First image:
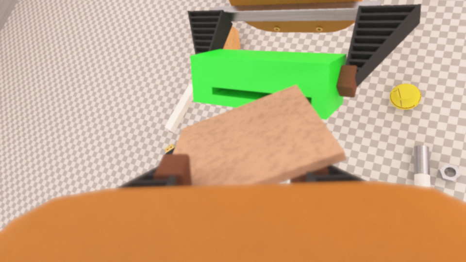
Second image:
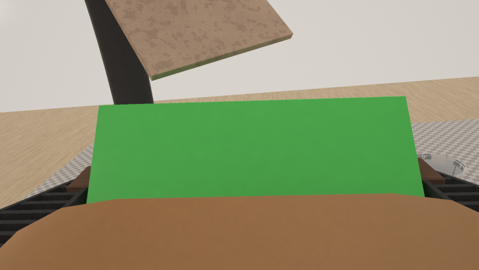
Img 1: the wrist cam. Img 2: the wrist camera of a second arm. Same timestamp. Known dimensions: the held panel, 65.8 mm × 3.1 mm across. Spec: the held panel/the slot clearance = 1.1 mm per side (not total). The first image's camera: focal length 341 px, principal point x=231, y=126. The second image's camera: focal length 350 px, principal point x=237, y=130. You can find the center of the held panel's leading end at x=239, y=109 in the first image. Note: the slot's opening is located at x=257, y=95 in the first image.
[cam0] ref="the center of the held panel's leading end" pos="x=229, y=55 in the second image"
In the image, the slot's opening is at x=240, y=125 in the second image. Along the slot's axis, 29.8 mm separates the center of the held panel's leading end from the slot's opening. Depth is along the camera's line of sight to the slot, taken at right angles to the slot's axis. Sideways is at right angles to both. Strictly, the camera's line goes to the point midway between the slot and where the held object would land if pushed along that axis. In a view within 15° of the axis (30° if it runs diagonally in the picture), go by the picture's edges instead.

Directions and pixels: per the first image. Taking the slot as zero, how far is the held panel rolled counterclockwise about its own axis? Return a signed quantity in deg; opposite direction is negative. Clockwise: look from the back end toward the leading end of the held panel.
20.0

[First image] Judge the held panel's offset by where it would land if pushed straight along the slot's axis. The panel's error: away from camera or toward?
Toward the camera.

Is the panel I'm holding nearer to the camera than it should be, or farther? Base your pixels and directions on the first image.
It's nearer than it should be.

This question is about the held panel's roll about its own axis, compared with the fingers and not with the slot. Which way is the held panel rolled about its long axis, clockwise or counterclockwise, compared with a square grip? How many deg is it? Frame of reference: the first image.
counterclockwise, 20.0°

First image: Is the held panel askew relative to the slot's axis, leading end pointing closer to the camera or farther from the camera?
farther

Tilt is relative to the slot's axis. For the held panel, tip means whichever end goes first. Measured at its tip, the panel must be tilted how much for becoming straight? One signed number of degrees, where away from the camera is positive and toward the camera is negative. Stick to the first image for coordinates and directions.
-26.3°
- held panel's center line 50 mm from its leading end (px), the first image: x=240, y=146
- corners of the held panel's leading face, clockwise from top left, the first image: x=182, y=128, x=296, y=84, x=298, y=89, x=185, y=132
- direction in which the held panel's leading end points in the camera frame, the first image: [0.01, -0.35, 0.94]
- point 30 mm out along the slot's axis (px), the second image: x=239, y=54
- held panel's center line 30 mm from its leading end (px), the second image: x=193, y=3
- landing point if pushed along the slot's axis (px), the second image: x=230, y=126
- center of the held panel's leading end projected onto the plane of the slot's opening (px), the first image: x=263, y=96
